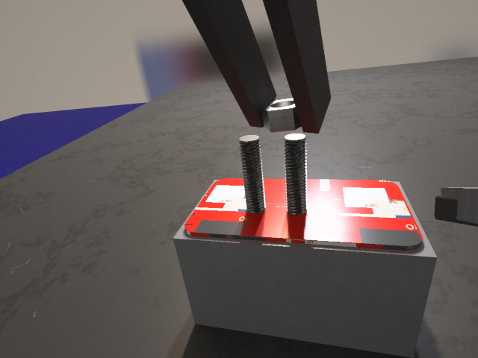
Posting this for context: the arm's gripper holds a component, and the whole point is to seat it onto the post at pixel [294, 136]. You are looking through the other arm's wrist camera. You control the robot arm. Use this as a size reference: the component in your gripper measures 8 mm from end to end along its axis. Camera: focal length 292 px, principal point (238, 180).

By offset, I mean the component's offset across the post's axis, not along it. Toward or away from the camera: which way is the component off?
Toward the camera
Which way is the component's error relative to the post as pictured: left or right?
Left
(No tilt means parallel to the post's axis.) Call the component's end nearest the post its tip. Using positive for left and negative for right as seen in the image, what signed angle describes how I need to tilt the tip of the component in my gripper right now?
5.0°
